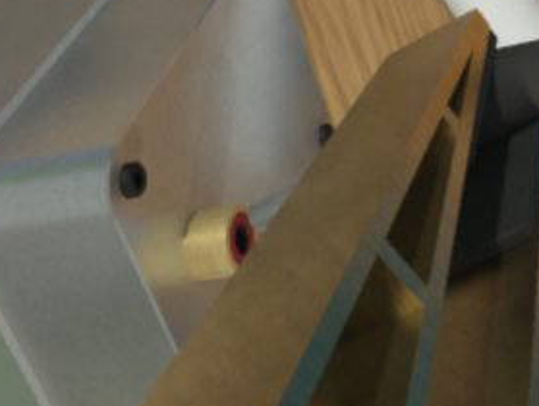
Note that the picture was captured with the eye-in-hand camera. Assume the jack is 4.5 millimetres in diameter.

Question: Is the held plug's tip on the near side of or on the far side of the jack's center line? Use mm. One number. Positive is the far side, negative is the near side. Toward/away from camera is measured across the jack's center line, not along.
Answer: 0.4

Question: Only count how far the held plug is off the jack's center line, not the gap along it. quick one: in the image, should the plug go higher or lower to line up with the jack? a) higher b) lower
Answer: b

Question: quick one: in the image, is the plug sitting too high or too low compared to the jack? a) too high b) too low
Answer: a

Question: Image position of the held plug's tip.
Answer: [254, 219]

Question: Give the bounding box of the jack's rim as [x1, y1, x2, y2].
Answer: [234, 222, 249, 255]

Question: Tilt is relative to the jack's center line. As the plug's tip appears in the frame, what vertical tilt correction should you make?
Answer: Tip tilted up

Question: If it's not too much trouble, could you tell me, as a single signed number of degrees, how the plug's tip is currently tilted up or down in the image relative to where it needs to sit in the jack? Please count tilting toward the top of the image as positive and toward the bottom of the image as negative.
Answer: -17°

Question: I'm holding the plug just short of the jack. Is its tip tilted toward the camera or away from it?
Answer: Away from the camera.

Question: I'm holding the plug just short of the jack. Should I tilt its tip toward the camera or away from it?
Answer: Toward the camera.

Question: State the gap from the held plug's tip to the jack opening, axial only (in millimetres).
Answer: 1.8

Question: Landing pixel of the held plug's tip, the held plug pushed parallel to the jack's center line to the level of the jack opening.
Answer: [242, 221]

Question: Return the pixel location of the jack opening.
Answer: [241, 238]
